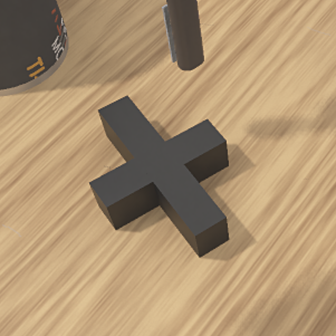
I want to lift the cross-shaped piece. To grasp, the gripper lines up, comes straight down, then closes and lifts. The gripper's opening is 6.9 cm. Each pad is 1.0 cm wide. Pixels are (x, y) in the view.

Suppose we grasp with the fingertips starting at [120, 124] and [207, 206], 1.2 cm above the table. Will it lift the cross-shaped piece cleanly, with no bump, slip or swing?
No.
